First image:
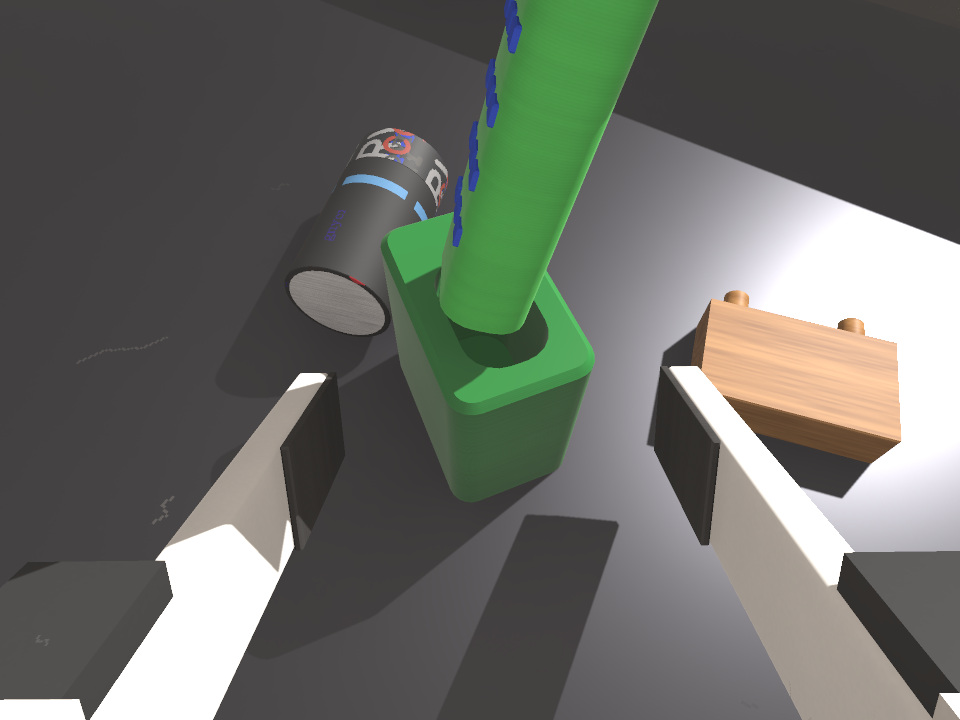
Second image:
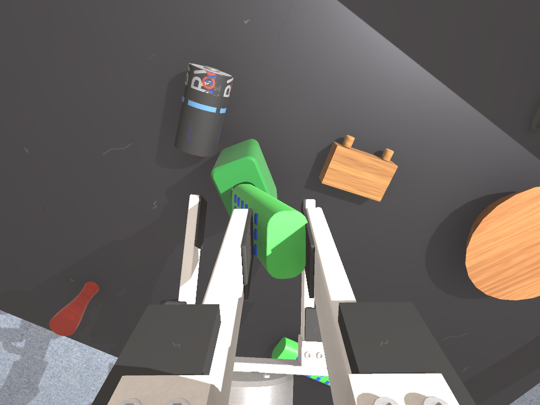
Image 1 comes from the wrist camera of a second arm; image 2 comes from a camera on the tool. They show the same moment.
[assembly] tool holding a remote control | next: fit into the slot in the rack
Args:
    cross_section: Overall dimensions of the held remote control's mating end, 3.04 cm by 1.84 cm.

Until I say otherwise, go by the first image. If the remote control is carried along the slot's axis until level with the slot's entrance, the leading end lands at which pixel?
(481, 304)
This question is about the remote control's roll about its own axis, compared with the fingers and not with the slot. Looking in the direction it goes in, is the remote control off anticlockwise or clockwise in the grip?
clockwise
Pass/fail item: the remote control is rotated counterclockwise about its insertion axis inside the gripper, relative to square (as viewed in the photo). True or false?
False
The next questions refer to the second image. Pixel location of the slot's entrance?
(248, 202)
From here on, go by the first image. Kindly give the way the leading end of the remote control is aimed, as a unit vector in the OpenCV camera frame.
[-0.26, 0.69, 0.67]
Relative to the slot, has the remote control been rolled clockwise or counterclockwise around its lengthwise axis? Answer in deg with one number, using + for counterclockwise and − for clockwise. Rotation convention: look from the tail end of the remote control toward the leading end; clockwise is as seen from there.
-24
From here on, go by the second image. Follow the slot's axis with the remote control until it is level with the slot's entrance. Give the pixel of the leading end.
(245, 201)
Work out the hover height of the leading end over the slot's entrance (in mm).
6.6
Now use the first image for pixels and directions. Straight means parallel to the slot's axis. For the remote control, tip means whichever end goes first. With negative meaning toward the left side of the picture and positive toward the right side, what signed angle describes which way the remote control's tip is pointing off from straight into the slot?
-14°
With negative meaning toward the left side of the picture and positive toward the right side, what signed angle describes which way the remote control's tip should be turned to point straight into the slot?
+14°
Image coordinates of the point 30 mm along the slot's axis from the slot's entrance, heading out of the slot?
(495, 210)
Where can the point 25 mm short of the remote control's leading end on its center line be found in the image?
(516, 185)
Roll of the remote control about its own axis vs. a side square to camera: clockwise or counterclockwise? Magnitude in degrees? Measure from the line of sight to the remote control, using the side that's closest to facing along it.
12° counterclockwise
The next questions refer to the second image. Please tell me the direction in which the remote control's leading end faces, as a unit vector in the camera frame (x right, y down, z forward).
[-0.26, -0.17, 0.95]
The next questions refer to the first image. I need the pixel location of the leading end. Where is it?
(481, 285)
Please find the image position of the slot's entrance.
(490, 306)
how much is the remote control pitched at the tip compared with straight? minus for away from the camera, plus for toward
+14°
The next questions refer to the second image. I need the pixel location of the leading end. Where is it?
(244, 205)
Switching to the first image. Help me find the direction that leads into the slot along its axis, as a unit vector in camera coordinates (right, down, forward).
[-0.02, 0.53, 0.85]
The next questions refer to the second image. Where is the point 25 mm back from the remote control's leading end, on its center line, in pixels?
(252, 212)
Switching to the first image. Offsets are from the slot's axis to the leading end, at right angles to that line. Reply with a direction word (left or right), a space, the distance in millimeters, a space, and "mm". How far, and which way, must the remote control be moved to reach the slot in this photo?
right 2.0 mm
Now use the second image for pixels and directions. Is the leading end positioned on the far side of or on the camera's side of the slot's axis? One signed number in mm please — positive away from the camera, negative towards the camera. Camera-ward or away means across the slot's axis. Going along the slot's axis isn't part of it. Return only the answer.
-0.5
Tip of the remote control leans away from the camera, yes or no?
Yes
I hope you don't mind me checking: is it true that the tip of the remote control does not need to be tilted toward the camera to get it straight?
No
